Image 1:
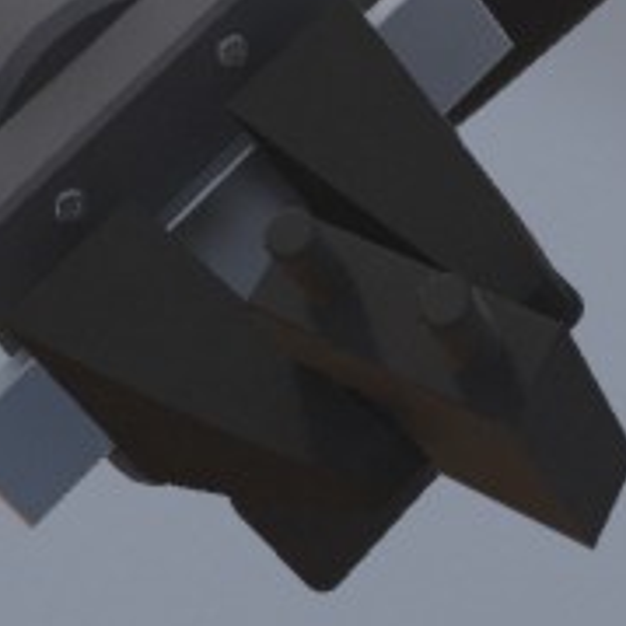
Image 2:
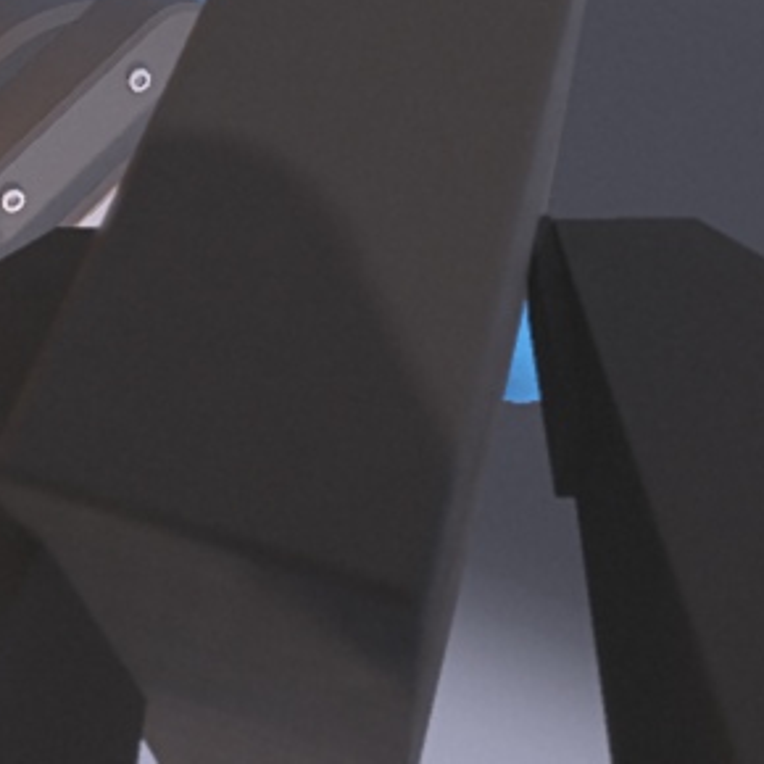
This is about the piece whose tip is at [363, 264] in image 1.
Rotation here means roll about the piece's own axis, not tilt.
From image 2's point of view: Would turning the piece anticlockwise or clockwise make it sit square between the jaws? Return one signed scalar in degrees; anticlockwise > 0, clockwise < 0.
16
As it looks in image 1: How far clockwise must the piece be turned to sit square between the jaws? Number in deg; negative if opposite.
16
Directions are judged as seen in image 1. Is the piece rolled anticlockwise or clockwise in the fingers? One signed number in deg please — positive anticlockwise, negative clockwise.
16
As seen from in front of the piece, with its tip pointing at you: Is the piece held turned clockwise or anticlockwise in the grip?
anticlockwise
